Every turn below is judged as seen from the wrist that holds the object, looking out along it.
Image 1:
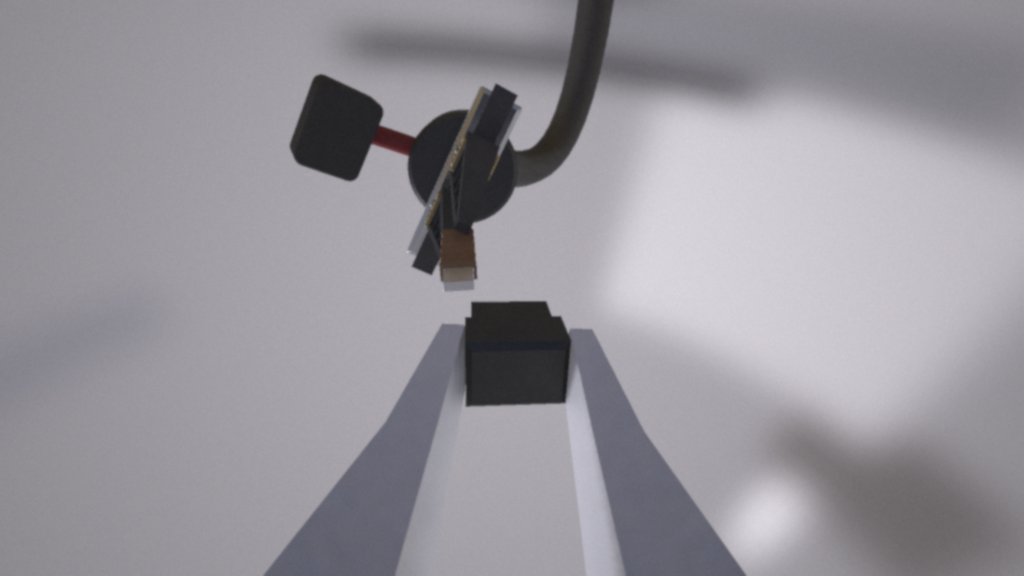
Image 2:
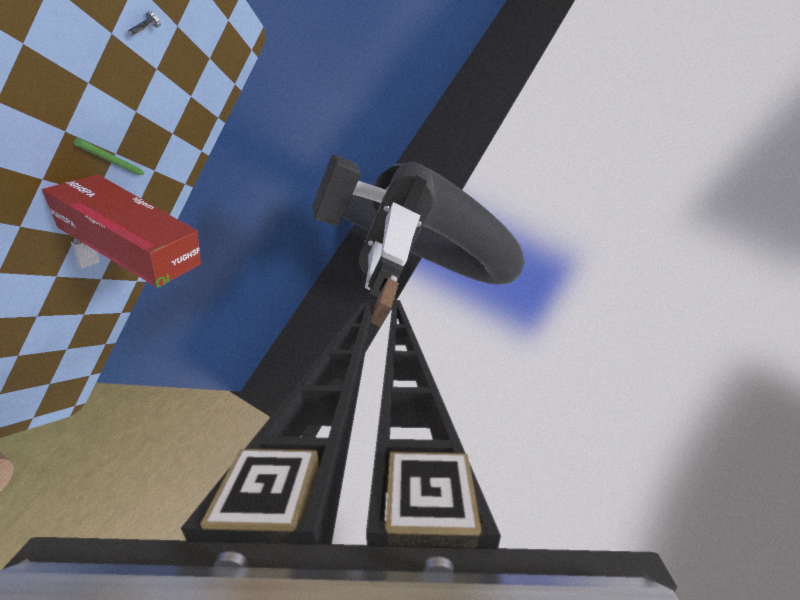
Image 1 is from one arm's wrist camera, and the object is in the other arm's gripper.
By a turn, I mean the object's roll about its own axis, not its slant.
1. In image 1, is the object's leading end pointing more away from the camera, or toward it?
toward

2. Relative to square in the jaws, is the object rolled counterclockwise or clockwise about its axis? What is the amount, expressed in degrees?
clockwise, 28.6°

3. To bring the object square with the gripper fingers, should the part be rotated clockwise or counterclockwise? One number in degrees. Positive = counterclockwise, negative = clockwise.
28.6
